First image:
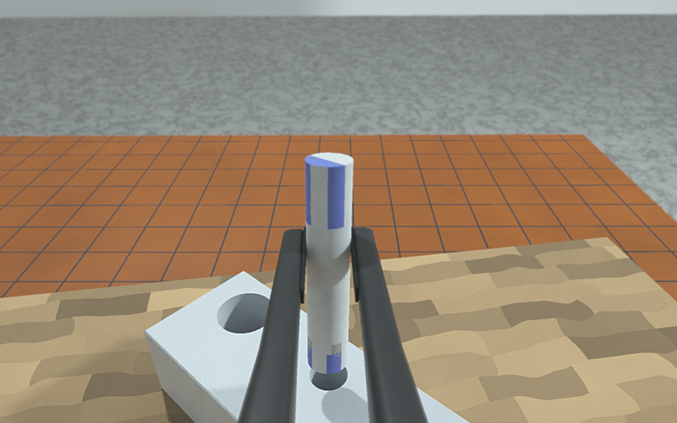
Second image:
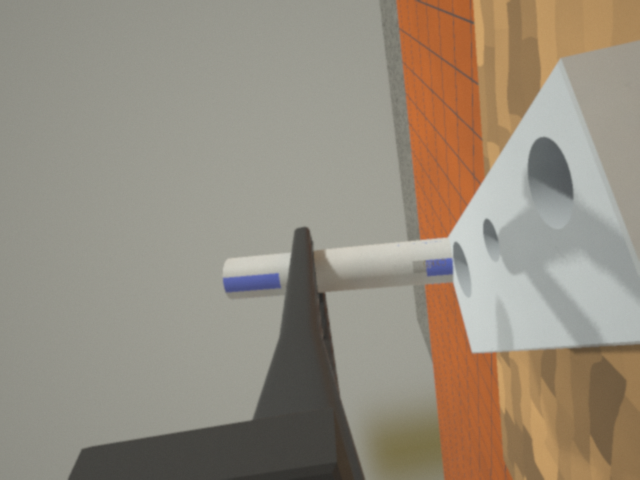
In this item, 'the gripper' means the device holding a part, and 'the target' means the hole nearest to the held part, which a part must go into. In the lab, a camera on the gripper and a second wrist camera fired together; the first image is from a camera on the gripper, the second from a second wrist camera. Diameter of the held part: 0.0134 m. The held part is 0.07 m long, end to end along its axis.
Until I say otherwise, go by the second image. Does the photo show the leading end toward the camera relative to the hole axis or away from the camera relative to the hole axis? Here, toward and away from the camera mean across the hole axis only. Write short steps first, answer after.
The second image: leading end at [450, 259], hole at [491, 240]
The first image: leading end at [327, 359], hole at [328, 374]
Let g be the gap along the axis, d the offset away from the second image's camera, and s the offset downward in the second image
s ≈ 3.3 mm
In the second image it looks 12.3 mm out along the axis: 0.96 g + 0.29 d = 12.3
In the first image it looks -0.2 mm across the axis (right is positive): -0.58 d - 0.82 s = -0.2
Solving: g = 14.1 mm, d = -4.3 mm
Answer: toward

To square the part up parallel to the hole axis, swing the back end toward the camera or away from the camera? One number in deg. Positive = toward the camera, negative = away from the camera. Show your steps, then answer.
If it were straight, the part would be seen about 78° from end-on
It's seen about 85° from end-on
Its back end leans 85 - 78 = 7° away from the camera, so its leading end points toward the camera
Answer: +7

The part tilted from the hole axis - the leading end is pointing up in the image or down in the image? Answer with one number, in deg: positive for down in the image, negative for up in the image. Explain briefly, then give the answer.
Leading end at [450, 259]
50 mm back along its center line: [289, 273]
If it were straight, that would be at [287, 292]
The difference has a component of 18.3 px up in the image
At about 3.21 px/mm, that's 18.3 / 3.21 = 5.7 mm
Its back end leans asin(5.7 / 50) = 7° that way, so its leading end points down in the image
Answer: +7
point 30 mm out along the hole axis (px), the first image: [326, 313]
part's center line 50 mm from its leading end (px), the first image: [328, 224]
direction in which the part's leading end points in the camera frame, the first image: [-0.01, 0.92, 0.39]
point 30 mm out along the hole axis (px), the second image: [394, 259]
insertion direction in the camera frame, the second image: [0.98, -0.20, -0.06]
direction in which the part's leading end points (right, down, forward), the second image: [0.98, -0.10, -0.18]
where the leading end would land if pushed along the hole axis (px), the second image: [498, 250]
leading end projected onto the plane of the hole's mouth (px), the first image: [328, 387]
